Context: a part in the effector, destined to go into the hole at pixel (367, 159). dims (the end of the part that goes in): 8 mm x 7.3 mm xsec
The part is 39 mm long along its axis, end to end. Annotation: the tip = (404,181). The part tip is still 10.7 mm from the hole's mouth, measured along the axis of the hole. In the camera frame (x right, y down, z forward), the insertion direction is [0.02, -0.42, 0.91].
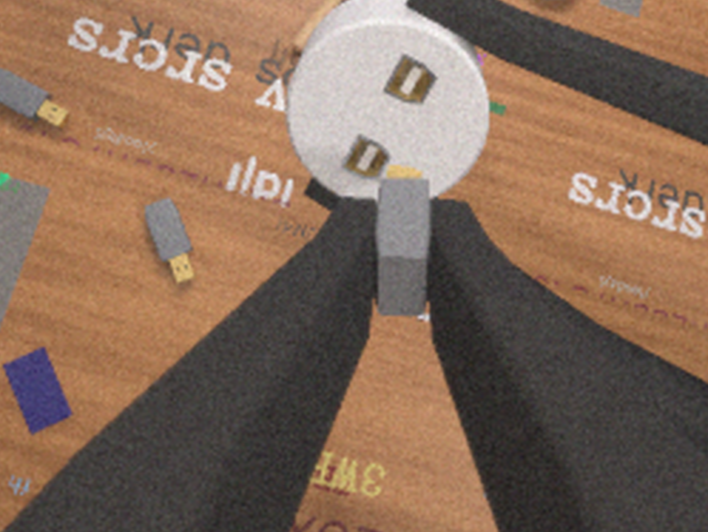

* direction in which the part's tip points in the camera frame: [0.02, -0.42, 0.91]
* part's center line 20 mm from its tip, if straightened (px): (403,229)
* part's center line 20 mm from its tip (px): (403,229)
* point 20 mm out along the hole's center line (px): (361,201)
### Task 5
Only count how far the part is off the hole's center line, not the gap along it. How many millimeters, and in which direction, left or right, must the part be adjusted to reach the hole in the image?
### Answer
9 mm, left
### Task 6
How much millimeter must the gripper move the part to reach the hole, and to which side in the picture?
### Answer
9 mm to the left
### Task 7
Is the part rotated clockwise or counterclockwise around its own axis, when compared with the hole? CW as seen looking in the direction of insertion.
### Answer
counterclockwise
